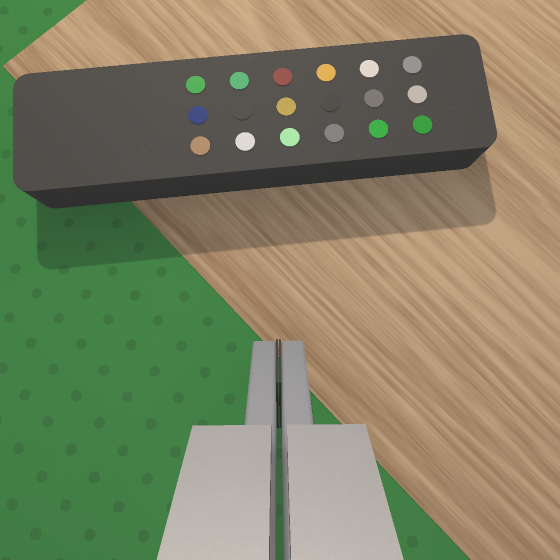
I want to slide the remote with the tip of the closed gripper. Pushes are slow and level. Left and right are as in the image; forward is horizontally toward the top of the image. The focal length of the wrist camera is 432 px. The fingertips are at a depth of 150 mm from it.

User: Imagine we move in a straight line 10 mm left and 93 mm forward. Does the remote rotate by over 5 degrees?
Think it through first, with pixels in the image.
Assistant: The push goes from (278, 359) to (253, 114).
In the image, it goes mostly up.
The center of mass is at (254, 123).
The push's line passes through the center of mass.
Pushing up, through the center of mass, slides it with almost no turn.
Answer: No

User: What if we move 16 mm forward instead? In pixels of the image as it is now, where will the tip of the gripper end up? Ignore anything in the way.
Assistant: (278, 314)

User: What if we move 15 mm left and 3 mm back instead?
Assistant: (235, 369)
